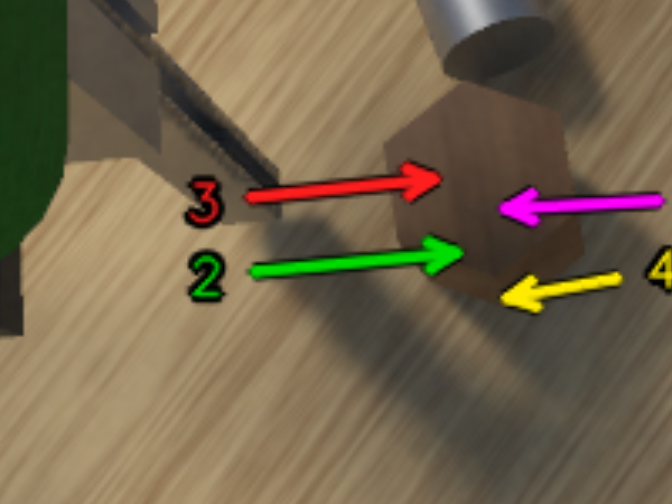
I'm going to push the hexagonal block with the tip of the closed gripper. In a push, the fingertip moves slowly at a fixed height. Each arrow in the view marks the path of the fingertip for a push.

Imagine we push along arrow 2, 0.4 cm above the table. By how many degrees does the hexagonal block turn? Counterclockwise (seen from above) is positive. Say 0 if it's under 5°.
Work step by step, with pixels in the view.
The push goes from (255, 271) to (455, 253).
In the view, it goes mostly right.
The center of mass is at (490, 201). Projected to the push's height, it's at (497, 218).
The push's line passes below the center of mass.
Pushing right, below the center of mass, turns it counterclockwise.
Answer: 8
